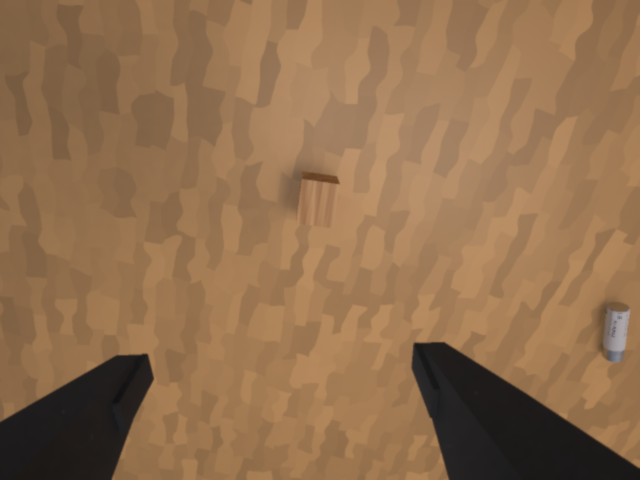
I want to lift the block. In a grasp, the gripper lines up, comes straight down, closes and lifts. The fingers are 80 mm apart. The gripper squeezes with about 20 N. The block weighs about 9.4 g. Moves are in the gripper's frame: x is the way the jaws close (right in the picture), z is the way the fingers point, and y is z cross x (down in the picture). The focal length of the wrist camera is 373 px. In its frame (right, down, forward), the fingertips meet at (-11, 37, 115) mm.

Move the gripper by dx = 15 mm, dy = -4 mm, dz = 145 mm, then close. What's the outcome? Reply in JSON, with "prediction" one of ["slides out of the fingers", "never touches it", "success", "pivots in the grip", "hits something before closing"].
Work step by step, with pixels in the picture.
Open fingertips: (256, 208) and (377, 204)
Their height above the table: 11 mm
Way in: clear.
The fingers overlap it by 11 mm from their tips.
Width at the pads: 24 mm
Once gripped, the pads press on it about 10° from head-on.
Weight: about 9.4 g
Center of mass: (317, 199), 5 mm horizontally from the middle of where it's gripped
The pads can hold that.
Answer: {"prediction": "success"}

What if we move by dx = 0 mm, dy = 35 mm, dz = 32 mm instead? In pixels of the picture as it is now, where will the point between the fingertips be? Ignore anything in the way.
(292, 374)

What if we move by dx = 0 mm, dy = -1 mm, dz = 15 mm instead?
(285, 329)

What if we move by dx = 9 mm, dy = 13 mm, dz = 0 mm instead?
(313, 392)
